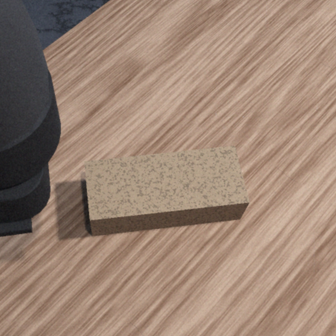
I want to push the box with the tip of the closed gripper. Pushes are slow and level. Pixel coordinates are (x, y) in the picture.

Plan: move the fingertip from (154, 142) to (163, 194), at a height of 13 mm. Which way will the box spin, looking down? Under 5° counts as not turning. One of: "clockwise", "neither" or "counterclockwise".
neither
